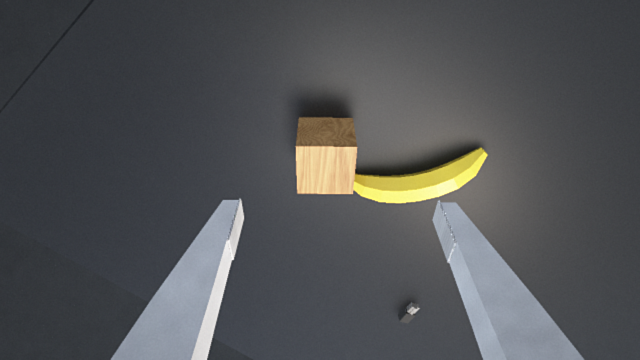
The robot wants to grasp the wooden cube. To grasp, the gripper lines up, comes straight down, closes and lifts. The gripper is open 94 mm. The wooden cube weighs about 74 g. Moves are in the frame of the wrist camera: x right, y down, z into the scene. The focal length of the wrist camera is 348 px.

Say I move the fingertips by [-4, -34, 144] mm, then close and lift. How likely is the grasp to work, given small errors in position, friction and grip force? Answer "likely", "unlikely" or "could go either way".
likely
